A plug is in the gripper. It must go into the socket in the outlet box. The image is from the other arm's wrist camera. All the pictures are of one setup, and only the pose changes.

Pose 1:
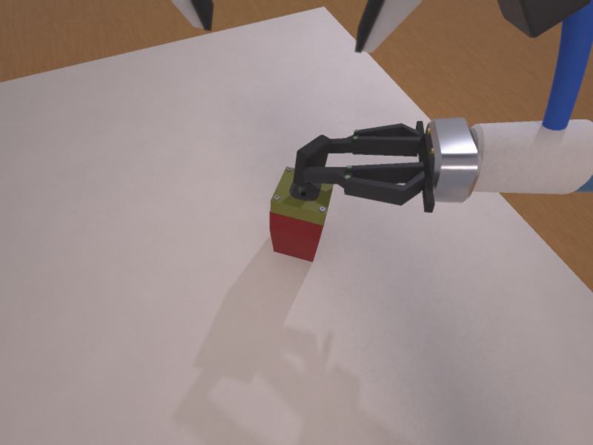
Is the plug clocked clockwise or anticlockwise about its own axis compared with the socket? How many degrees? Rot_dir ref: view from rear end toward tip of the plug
Clockwise, 25 degrees
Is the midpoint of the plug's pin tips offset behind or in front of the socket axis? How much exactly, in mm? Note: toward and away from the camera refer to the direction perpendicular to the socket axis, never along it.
Behind, 2.2 mm
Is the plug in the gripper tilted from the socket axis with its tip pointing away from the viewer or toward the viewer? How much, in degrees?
Away, 2 degrees
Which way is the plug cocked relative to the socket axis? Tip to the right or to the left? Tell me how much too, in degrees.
Left, 1 degree
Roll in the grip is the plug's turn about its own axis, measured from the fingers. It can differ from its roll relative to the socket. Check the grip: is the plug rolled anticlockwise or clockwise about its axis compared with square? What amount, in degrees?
Clockwise, 25 degrees
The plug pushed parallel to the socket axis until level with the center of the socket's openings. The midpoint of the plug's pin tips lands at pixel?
[306, 186]

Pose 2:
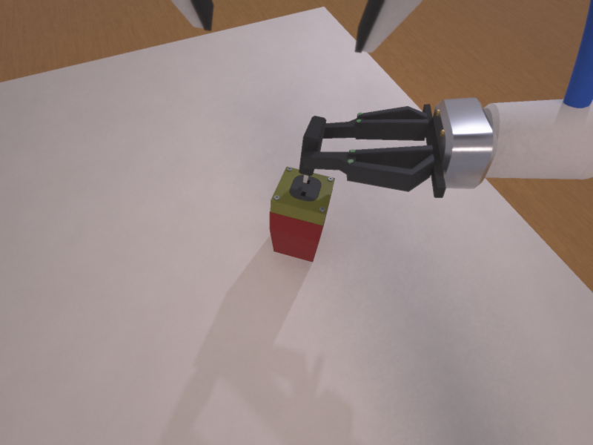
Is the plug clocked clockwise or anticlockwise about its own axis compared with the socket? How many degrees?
0 degrees
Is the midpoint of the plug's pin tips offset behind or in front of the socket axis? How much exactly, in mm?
0.0 mm
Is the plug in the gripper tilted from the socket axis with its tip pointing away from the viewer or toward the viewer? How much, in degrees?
0 degrees
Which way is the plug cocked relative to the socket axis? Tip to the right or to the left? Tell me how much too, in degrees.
0 degrees
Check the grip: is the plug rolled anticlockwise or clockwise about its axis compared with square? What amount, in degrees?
0 degrees
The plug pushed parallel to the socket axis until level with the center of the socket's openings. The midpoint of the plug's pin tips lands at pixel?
[305, 187]

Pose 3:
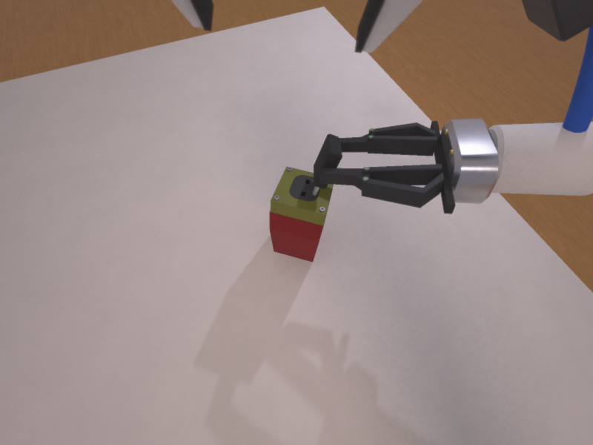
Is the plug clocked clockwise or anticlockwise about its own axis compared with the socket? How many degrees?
Anticlockwise, 10 degrees
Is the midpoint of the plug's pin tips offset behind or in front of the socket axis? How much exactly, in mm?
In front, 1.1 mm
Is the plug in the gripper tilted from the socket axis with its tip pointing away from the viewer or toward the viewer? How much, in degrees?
Toward, 8 degrees
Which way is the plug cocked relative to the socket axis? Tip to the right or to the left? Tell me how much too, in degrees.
Left, 12 degrees
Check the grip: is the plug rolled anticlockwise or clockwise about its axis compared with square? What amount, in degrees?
Anticlockwise, 9 degrees
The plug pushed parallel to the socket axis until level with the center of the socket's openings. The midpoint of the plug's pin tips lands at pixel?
[313, 189]

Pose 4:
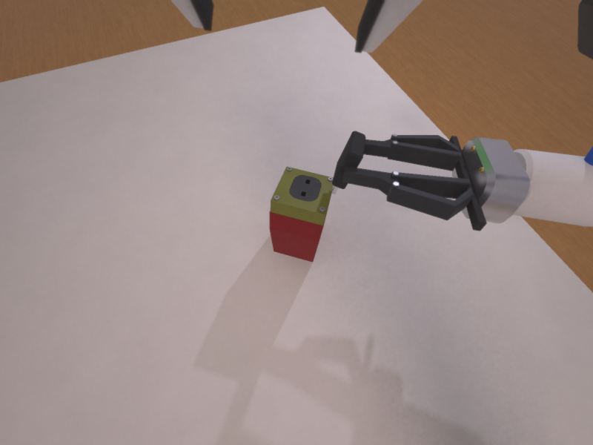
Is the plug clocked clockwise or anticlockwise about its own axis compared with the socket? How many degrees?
0 degrees
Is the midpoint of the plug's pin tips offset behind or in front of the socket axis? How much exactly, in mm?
In front, 1.2 mm
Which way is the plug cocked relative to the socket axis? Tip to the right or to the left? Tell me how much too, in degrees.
Left, 10 degrees
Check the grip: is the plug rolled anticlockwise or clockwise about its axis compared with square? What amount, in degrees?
0 degrees
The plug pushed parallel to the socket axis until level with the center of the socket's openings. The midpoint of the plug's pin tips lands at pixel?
[332, 194]

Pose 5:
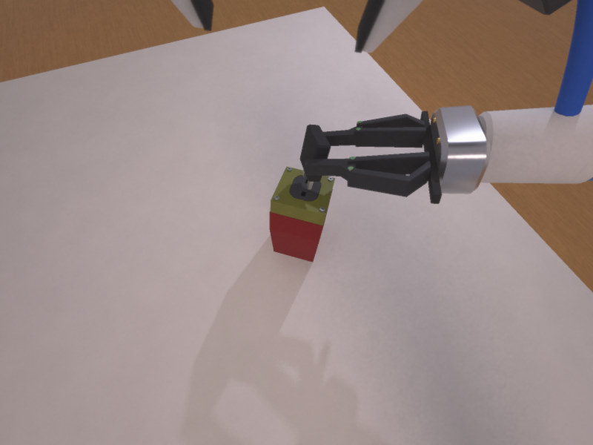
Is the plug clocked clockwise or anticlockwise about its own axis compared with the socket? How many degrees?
Anticlockwise, 26 degrees
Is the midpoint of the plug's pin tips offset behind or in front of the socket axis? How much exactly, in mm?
In front, 0.1 mm
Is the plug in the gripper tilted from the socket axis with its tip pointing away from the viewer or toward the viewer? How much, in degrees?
Toward, 5 degrees
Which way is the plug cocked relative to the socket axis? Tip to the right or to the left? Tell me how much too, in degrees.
Left, 4 degrees
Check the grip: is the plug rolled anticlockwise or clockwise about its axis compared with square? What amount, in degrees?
Anticlockwise, 26 degrees
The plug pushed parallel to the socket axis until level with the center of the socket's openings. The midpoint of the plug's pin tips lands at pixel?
[305, 187]
